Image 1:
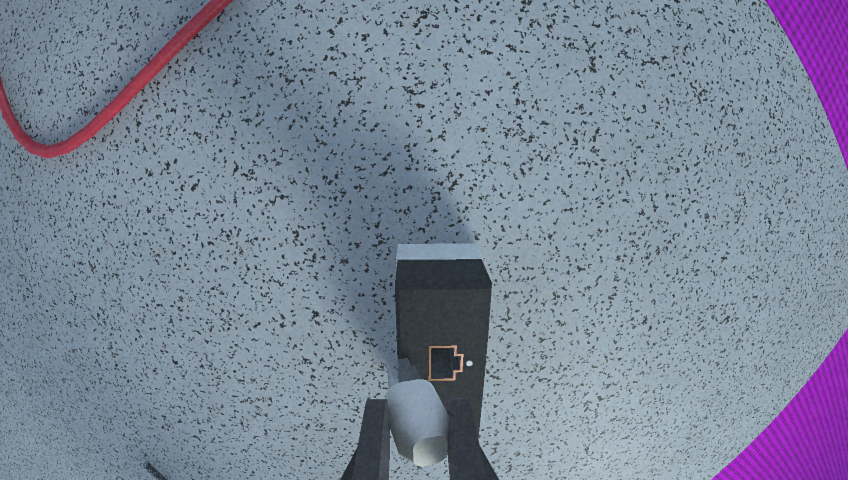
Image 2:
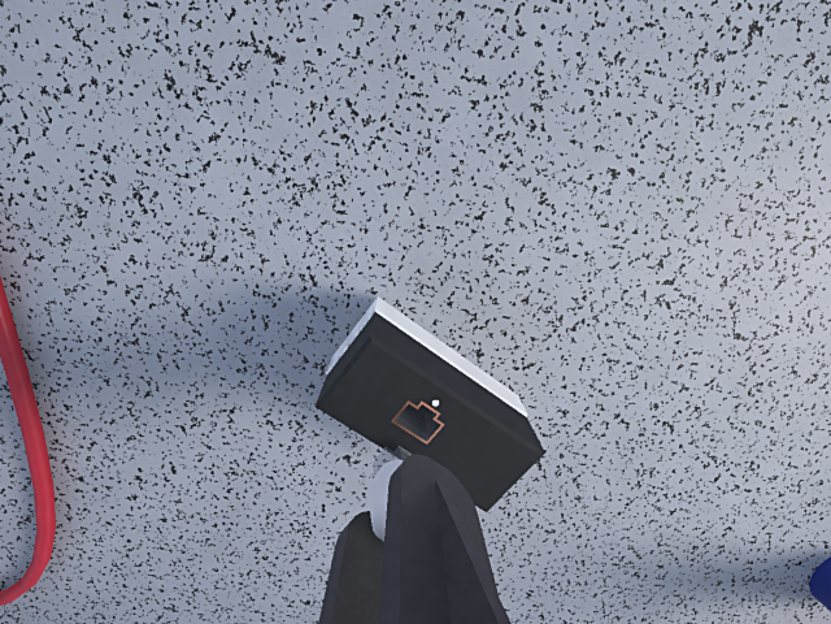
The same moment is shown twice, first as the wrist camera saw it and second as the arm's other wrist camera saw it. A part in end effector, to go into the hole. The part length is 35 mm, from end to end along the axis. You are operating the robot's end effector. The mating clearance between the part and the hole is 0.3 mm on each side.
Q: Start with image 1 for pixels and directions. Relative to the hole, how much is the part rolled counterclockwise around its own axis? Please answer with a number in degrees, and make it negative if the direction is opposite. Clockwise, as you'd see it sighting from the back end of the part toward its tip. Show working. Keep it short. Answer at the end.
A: Across its tip, its midline runs from [384, 375] to [411, 371]
Matched to the hole, that would run from [384, 375] to [411, 371]
So it's rolled about 0°
Answer: 0
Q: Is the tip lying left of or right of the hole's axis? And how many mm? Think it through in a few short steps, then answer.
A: Tip at [397, 373], hole at [442, 363]
Gap along the axis ≈ 2.7 mm
Pushed straight in, it lands at [397, 368]
Its miss has a component of 44.7 px left
Scale that way ≈ 3.11 px/mm
Offset = 44.7 / 3.11 = 14.4 mm
Answer: 14.4 mm left
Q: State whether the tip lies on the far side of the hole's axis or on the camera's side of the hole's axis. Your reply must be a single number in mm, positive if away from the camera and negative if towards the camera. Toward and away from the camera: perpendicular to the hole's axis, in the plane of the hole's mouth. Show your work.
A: Image 1: tip at [397, 373], hole at [442, 363]
Image 2: tip at [394, 464], hole at [417, 422]
Let g be the gap along the axis, d the offset away from image 1's camera, and s the offset to the right in image 1
s ≈ -14.4 mm
In image 1 it looks 1.8 mm out along the axis: 0.58 g + 0.81 d + 0.08 s = 1.8
In image 2 it looks -7.8 mm across the axis (right is positive): 0.77 d + 0.64 s = -7.8
Solving: g = 2.5 mm, d = 1.8 mm
Answer: 1.8
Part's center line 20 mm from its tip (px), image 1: [414, 413]
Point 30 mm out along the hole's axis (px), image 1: [449, 428]
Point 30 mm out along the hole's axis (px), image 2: [422, 495]
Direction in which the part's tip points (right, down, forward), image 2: [-0.18, -0.10, 0.98]
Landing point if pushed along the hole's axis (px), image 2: [394, 458]
